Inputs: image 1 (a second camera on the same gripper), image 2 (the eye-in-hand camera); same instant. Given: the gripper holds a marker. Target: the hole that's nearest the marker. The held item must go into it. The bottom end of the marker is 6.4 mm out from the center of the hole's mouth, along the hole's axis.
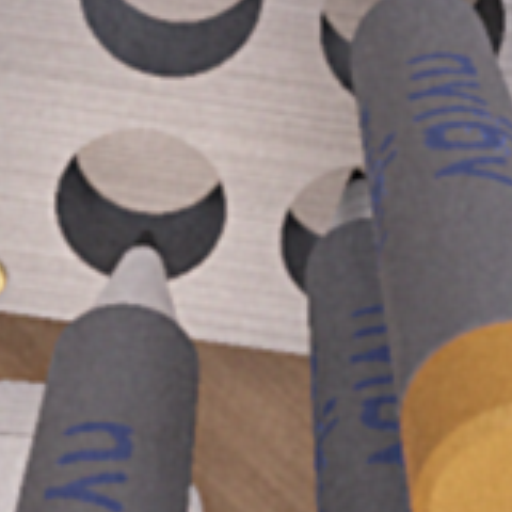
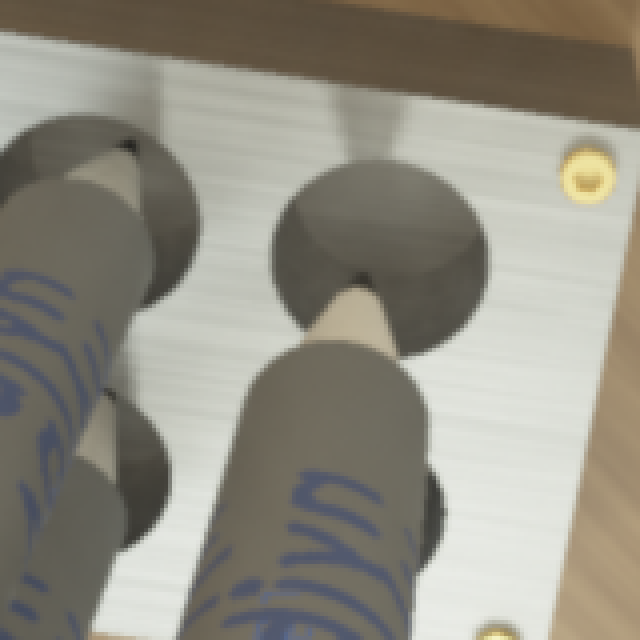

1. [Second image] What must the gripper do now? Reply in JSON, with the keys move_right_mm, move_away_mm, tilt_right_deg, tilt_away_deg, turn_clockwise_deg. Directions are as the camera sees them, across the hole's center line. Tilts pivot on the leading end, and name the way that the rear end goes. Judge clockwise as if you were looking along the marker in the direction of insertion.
{"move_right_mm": 1.5, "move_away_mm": 0.6, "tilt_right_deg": 0, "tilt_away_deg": 1, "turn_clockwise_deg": 0}
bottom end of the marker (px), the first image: [147, 235]
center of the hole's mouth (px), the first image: [140, 208]
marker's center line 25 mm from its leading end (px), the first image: [131, 333]
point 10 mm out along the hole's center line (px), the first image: [134, 242]
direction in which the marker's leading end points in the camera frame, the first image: [0.03, -0.46, 0.89]
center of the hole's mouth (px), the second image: [379, 262]
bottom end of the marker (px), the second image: [362, 279]
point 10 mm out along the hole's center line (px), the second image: [373, 301]
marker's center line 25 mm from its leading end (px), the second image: [342, 388]
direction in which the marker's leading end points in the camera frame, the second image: [0.03, -0.35, 0.94]
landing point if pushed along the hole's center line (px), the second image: [367, 255]
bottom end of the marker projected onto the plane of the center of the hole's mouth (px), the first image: [150, 214]

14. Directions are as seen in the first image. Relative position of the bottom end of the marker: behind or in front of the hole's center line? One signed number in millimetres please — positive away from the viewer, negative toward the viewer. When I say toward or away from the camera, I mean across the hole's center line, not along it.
+1

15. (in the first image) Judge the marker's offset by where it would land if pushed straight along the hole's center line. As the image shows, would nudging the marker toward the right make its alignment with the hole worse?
Yes
